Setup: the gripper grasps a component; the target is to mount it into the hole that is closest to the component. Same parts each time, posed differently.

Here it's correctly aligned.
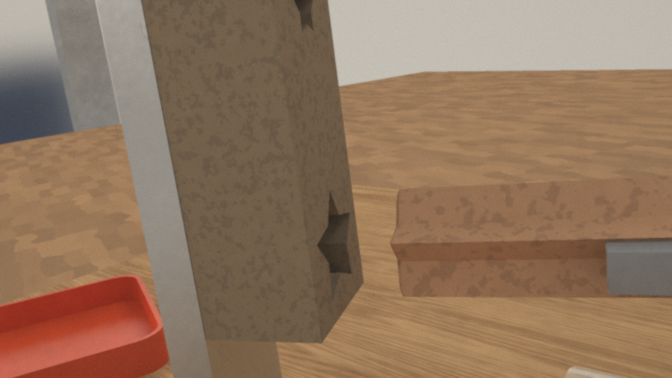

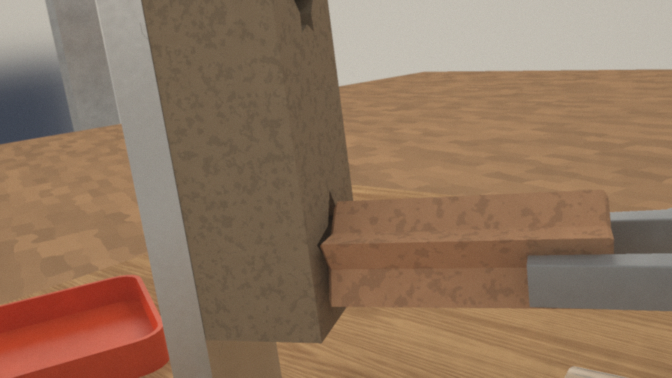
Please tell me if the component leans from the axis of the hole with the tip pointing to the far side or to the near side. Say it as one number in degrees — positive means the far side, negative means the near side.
0.0
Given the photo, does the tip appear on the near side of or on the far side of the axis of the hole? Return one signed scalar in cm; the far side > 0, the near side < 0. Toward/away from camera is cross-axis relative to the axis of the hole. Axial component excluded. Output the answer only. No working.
-0.53
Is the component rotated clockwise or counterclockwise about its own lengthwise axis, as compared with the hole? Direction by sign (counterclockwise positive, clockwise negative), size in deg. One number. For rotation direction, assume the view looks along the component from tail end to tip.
-13.9
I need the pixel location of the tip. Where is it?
[336, 256]
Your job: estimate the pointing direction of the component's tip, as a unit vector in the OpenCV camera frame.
[-0.95, 0.05, 0.32]

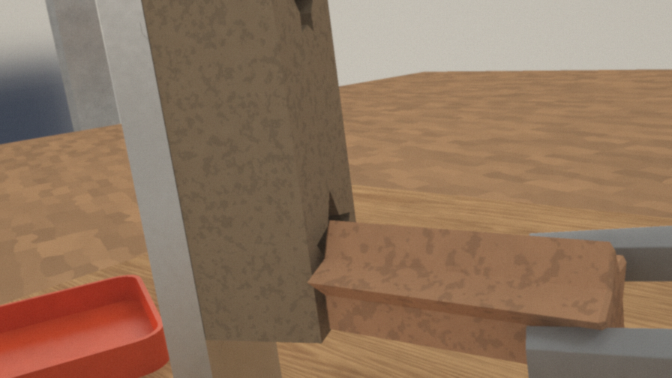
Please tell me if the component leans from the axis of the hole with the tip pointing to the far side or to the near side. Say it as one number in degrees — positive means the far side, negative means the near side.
12.5
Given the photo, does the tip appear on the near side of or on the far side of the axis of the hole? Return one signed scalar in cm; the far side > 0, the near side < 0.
-1.05
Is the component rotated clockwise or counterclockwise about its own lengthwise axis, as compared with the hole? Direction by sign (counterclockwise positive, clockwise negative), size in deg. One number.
7.1
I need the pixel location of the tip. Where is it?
[336, 271]
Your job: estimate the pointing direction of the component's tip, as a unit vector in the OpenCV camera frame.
[-0.85, -0.04, 0.53]

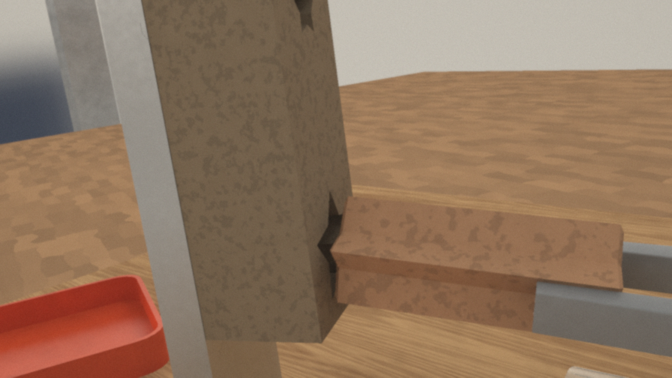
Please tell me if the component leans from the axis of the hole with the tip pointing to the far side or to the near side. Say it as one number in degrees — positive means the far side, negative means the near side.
-2.6
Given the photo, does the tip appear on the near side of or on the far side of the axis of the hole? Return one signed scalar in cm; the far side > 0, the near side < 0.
-0.43
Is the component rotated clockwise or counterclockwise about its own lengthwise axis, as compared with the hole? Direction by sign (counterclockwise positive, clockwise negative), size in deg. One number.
1.1
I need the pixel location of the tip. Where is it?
[344, 247]
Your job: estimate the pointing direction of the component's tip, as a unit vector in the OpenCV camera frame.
[-0.95, -0.10, 0.29]

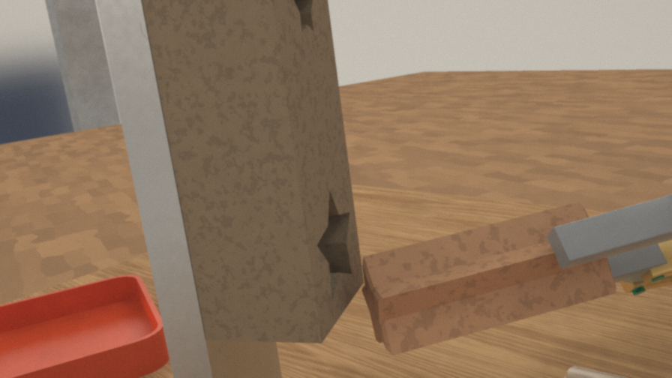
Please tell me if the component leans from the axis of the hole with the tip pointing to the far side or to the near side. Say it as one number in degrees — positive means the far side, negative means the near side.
-26.1
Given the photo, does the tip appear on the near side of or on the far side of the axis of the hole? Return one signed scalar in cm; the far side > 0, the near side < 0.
0.84
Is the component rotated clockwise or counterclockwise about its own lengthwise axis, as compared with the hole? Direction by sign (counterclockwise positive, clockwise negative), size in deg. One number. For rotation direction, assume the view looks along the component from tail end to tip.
-13.0
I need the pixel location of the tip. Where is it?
[372, 308]
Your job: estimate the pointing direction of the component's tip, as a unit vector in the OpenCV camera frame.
[-0.96, 0.23, -0.15]

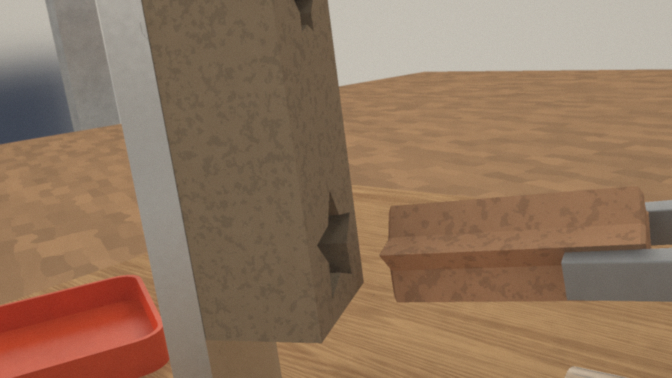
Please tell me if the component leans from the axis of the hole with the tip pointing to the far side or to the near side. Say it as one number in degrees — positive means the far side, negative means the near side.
9.1
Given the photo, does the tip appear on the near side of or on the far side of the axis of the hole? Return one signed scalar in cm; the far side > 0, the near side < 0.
2.13
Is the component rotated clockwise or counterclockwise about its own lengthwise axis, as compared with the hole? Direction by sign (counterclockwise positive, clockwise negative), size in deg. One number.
0.0
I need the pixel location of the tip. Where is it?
[396, 253]
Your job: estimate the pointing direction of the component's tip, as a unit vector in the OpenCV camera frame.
[-0.88, 0.09, 0.46]

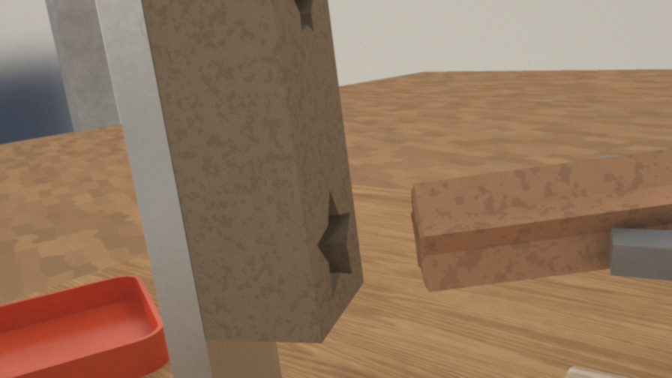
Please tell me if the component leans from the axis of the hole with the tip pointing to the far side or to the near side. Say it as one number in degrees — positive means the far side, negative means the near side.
-16.3
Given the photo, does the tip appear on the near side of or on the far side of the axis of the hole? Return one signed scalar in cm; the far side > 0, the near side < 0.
-0.20
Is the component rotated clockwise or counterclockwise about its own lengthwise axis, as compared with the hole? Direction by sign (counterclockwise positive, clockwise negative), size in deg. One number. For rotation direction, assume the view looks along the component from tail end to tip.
-0.7
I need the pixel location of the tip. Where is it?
[416, 238]
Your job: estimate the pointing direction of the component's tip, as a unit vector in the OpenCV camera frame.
[-0.99, 0.13, 0.03]

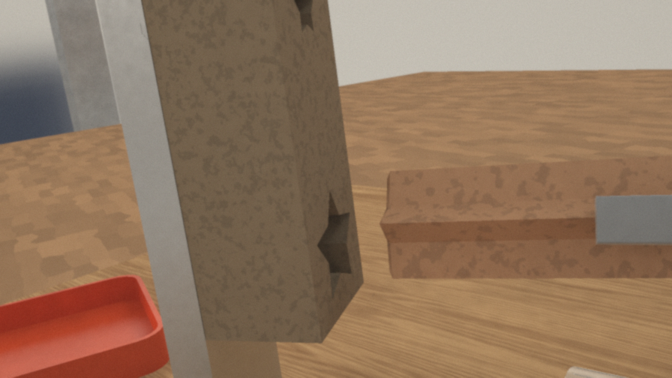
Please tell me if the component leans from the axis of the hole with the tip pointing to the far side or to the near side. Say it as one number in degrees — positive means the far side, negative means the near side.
-0.2
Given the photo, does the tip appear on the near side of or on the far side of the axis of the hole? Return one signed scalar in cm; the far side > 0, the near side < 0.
-0.15
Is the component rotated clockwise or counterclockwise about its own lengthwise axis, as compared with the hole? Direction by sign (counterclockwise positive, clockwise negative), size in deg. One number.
-1.1
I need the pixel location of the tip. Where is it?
[392, 225]
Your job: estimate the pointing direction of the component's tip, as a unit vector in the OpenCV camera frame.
[-0.95, 0.05, 0.32]
